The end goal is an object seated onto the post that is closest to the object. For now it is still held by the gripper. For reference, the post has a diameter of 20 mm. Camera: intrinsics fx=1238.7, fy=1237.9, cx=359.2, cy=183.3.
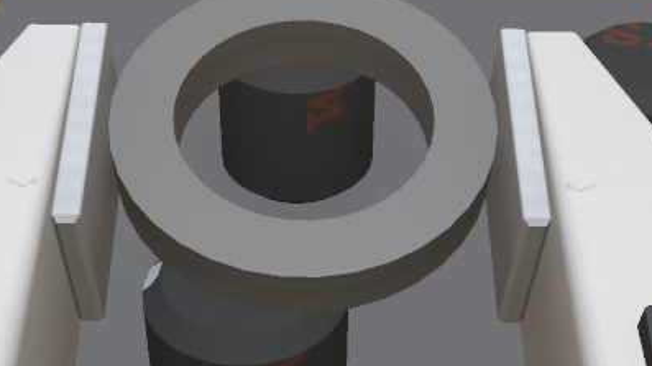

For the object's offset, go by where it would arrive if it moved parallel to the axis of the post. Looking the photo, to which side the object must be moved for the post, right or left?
Left
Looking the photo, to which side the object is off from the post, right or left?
Right
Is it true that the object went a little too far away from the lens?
Yes
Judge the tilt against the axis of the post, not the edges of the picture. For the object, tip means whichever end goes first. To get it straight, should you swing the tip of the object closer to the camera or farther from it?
closer
